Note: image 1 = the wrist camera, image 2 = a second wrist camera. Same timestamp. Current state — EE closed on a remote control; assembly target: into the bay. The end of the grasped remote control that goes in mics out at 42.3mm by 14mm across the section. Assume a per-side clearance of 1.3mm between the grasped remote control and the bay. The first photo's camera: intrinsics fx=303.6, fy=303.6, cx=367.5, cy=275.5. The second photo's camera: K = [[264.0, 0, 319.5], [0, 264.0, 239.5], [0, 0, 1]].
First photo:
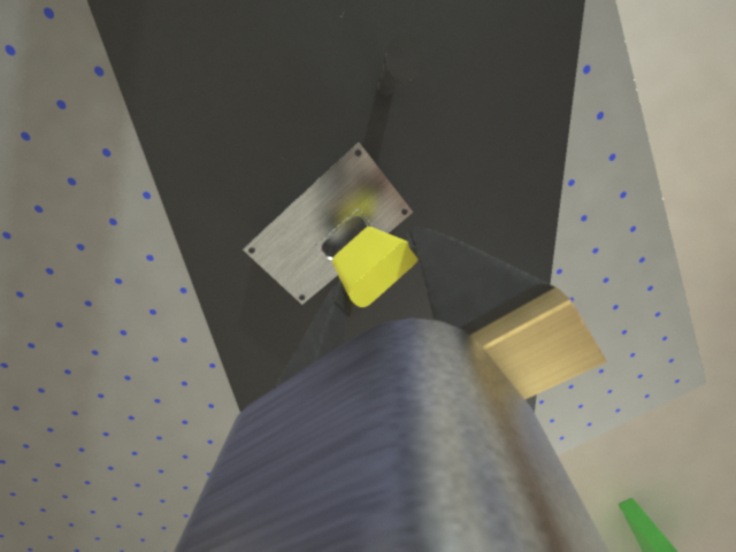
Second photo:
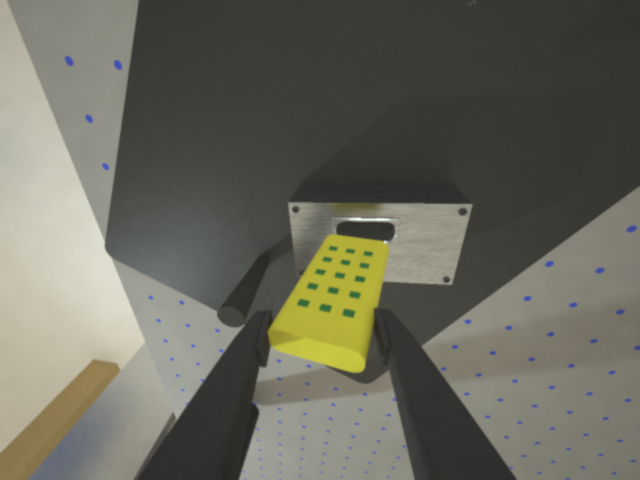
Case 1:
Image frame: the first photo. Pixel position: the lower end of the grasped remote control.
(355, 249)
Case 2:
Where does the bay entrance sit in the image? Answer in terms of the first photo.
(344, 237)
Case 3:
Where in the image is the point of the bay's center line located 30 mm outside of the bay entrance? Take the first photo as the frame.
(344, 248)
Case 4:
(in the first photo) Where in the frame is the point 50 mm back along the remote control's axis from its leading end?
(370, 262)
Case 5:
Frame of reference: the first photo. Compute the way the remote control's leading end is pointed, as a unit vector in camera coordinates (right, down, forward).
[-0.22, -0.24, 0.95]
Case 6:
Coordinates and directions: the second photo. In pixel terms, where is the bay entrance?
(365, 232)
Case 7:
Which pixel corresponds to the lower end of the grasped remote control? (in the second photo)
(356, 246)
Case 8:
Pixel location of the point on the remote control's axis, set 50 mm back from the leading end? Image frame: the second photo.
(335, 297)
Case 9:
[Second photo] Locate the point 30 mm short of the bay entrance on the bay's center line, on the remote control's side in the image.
(365, 253)
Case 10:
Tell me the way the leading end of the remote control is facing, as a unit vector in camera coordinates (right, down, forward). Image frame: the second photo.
[0.32, -0.49, 0.81]
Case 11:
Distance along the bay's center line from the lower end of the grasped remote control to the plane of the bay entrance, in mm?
31 mm
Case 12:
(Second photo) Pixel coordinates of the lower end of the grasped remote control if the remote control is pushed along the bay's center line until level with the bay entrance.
(357, 225)
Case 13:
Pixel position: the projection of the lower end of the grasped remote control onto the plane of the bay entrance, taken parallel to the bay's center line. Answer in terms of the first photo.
(354, 238)
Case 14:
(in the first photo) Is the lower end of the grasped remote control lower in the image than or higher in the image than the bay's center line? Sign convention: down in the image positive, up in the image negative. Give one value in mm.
1
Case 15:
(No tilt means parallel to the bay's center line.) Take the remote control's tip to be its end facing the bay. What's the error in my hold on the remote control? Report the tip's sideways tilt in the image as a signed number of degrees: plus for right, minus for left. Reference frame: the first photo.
-8°
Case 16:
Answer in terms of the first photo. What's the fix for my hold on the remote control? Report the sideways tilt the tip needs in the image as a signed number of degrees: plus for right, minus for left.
8°
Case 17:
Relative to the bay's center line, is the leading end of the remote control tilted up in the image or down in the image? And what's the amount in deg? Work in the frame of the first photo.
Down, 7°
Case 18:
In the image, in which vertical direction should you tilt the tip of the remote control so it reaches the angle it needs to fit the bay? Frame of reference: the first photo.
Up
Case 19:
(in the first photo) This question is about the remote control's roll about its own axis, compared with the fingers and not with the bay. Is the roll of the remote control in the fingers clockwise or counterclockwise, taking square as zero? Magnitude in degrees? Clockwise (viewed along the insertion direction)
0°
